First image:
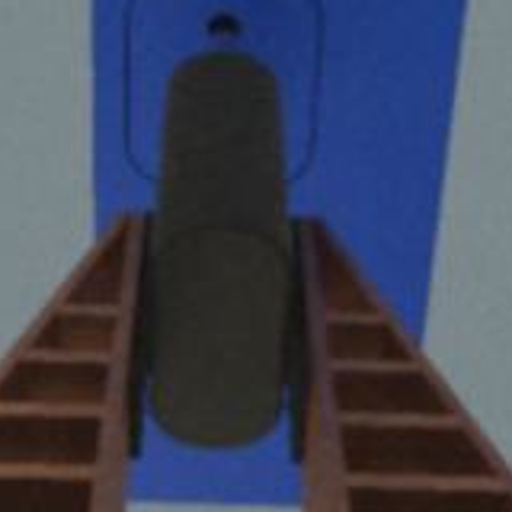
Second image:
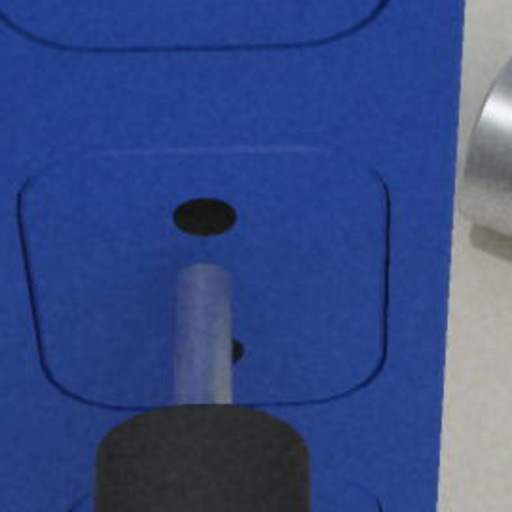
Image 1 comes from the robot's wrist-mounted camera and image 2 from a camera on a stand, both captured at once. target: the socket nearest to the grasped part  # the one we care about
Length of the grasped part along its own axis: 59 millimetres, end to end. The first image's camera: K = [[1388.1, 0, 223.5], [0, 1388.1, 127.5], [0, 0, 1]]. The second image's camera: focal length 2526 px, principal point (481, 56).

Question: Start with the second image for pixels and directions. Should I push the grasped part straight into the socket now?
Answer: Yes. It's lined up and straight, so push it straight in.
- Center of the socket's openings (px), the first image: (221, 85)
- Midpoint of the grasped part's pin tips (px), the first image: (221, 99)
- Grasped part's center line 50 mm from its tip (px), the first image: (219, 296)
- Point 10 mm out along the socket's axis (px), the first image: (221, 116)
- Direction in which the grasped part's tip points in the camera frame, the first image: [0.00, -0.49, 0.87]
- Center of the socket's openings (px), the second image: (209, 286)
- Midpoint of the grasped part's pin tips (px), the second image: (209, 343)
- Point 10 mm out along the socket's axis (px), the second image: (209, 388)
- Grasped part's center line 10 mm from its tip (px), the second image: (208, 448)
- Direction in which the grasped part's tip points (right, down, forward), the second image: [-0.06, -0.75, 0.65]
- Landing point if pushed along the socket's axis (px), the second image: (209, 289)
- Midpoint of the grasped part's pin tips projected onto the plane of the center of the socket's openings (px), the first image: (221, 83)
